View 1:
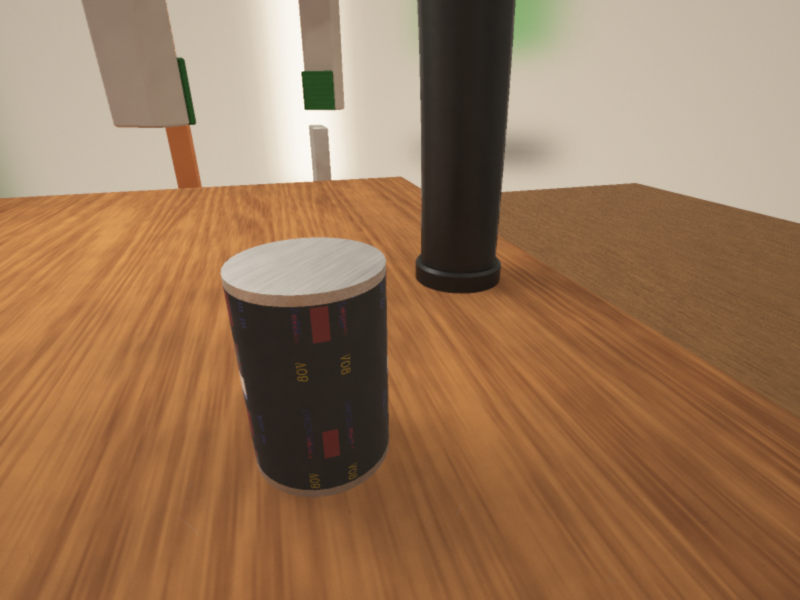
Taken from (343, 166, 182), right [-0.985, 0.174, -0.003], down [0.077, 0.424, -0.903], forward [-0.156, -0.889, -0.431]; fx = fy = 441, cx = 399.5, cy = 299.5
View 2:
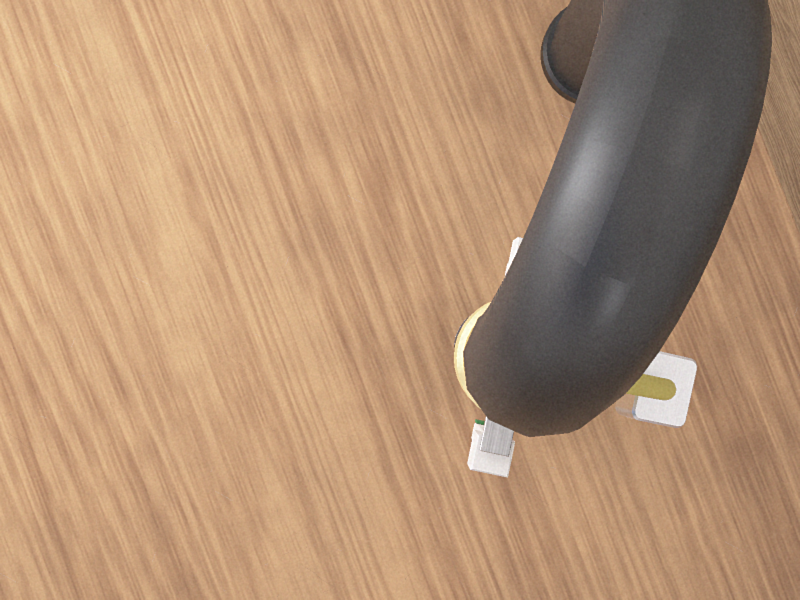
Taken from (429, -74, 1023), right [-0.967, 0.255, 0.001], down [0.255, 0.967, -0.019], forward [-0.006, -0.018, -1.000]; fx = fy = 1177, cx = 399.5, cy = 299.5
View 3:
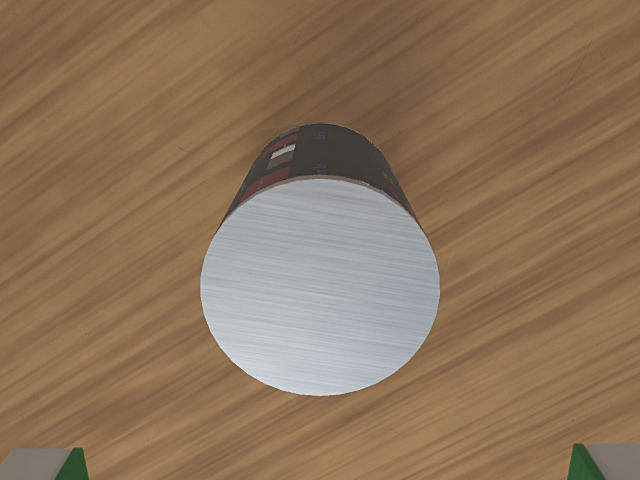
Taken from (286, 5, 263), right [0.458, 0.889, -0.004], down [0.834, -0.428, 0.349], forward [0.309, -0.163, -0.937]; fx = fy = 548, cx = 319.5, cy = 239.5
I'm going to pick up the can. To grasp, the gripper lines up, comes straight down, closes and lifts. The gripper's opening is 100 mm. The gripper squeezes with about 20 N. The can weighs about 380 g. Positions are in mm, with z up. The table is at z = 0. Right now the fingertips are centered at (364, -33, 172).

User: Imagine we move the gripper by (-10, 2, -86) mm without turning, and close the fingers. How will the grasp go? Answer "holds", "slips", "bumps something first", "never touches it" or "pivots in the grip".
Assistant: holds
